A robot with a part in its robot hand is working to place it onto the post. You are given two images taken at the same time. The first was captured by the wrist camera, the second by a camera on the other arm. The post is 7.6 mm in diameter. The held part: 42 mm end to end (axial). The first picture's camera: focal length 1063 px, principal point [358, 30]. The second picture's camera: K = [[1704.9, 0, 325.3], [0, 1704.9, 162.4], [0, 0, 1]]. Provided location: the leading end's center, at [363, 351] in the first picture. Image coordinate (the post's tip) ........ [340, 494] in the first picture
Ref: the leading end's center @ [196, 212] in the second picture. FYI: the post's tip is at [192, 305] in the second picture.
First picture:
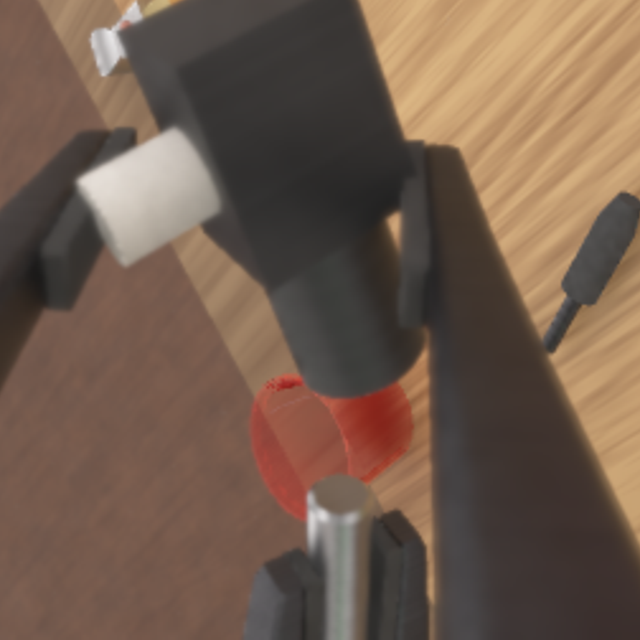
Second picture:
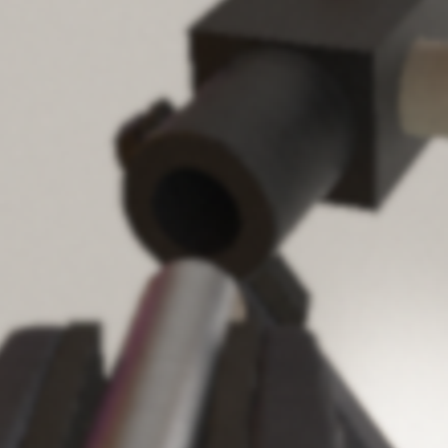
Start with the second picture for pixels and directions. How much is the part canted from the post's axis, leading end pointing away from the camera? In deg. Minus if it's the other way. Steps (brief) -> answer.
Leading end at [196, 212]
30 mm back along its center line: [328, 71]
If it were straight, that would be at [236, 99]
The difference has a component of 61.0 px nearer to the camera
At about 9.73 px/mm, that's 61.0 / 9.73 = 6.3 mm
Its tail end leans asin(6.3 / 30) = 12° that way, so its leading end points further from the camera
Answer: 12

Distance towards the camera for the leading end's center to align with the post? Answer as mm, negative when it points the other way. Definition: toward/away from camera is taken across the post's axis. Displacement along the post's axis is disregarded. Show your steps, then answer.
The second picture: leading end at [196, 212], post at [192, 305]
The first picture: leading end at [363, 351], post at [340, 494]
Let g be the gap along the axis, d the offset away from the second picture's camera, and s the offset to the right in the second picture
s ≈ -2.0 mm
In the second picture it looks 7.4 mm out along the axis: 0.44 g - 0.9 d - 0.02 s = 7.4
In the first picture it looks 14.3 mm out along the axis: 0.73 g - 0.44 d - 0.53 s = 14.3
Solving: g = 18.7 mm, d = 1.0 mm
Answer: 1.0

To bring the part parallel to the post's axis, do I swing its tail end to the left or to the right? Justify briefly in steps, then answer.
Leading end at [196, 212]
30 mm back along its center line: [328, 71]
If it were straight, that would be at [236, 99]
The difference has a component of 77.6 px to the right
At about 10.24 px/mm, that's 77.6 / 10.24 = 7.6 mm
Its tail end leans asin(7.6 / 30) = 15° that way, so its leading end points to the left
Answer: left

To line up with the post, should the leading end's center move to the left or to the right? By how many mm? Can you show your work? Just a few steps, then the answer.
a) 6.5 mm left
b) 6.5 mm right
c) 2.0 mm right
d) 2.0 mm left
Leading end at [196, 212], post at [192, 305]
Gap along the axis ≈ 18.8 mm
Pushed straight on, it lands at [161, 309]
Its miss has a component of 27.9 px to the left
Scale that way ≈ 13.95 px/mm
Offset = 27.9 / 13.95 = 2.0 mm
Answer: c
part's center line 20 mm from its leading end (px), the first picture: [305, 201]
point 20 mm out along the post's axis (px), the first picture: [344, 346]
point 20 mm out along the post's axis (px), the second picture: [224, 203]
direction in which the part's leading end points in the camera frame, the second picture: [-0.36, 0.43, -0.83]
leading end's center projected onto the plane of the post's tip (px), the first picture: [358, 488]
